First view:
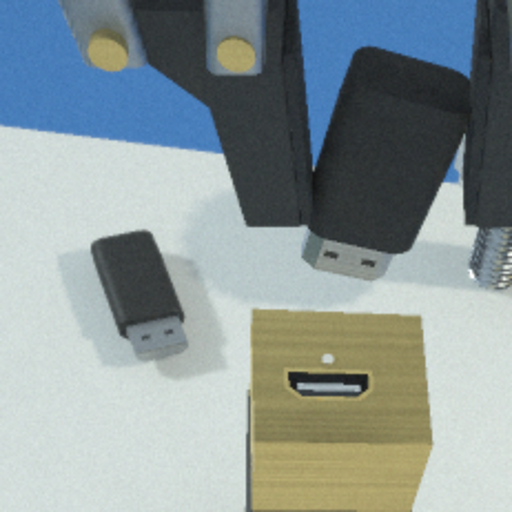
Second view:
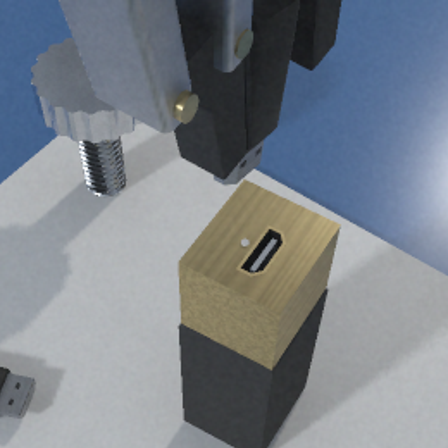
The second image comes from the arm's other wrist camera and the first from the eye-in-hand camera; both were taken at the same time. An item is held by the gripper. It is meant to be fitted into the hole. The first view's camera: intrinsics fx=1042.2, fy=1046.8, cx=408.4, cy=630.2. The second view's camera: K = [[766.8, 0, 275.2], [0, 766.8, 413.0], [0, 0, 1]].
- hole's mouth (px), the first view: x=329, y=384
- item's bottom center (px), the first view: x=343, y=265
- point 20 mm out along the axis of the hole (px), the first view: x=339, y=313
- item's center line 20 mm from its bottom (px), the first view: x=378, y=174
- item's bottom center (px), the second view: x=239, y=170
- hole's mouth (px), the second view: x=264, y=252
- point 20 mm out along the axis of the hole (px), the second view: x=270, y=193
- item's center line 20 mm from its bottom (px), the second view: x=252, y=85
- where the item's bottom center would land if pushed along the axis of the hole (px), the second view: x=236, y=235
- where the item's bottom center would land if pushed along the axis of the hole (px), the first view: x=332, y=345
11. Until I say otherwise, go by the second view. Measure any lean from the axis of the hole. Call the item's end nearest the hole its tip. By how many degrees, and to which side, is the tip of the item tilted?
4° to the left
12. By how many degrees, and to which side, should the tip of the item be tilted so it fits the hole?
4° to the right
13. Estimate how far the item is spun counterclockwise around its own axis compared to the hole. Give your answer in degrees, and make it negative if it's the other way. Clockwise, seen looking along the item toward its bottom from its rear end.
-3
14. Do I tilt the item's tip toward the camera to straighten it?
No.
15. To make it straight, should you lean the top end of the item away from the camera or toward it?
toward
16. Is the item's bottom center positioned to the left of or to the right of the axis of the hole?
left
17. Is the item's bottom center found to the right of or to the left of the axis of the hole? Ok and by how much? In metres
0.0071 m left
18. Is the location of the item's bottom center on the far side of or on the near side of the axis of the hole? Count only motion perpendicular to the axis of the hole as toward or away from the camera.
far side
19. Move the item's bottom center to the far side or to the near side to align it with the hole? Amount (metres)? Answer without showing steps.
0.0045 m to the near side
